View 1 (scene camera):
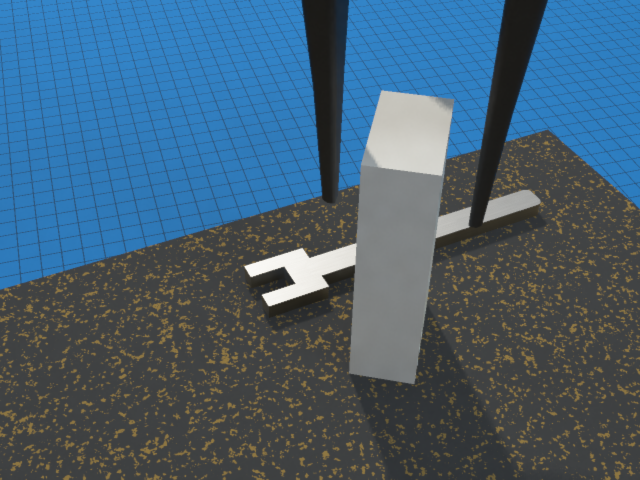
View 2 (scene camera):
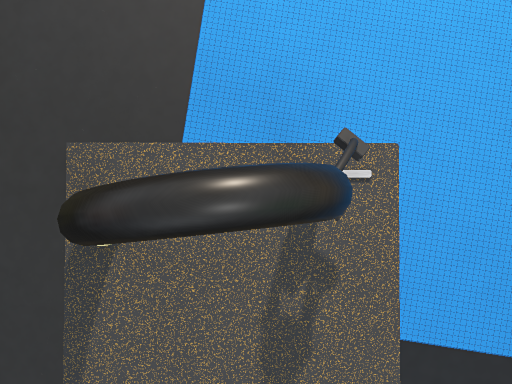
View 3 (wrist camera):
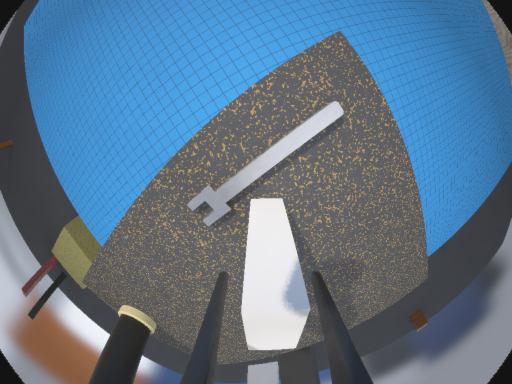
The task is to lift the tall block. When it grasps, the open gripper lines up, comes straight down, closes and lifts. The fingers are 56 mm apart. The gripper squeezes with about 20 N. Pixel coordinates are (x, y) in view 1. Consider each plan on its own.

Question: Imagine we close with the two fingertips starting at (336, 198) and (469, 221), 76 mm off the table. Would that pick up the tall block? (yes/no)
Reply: yes

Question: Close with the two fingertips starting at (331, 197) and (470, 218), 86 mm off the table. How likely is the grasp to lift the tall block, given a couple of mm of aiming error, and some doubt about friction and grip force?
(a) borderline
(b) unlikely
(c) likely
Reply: c

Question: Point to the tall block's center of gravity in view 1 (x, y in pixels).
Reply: (398, 244)

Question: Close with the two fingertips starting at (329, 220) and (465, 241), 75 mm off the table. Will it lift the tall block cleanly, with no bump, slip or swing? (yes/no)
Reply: yes

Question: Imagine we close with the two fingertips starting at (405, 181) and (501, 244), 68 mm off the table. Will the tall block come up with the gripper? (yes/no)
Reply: no

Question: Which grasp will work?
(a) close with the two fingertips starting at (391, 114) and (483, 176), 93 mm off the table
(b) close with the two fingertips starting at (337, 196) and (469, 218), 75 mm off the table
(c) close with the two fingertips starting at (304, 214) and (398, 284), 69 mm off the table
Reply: (b)

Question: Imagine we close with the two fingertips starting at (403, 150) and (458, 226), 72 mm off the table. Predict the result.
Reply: It slips out as the fingers close.

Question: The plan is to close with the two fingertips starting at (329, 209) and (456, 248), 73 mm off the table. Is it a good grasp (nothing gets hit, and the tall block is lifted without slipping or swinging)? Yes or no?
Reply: Yes

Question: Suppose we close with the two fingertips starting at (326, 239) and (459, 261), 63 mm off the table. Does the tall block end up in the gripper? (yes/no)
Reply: yes
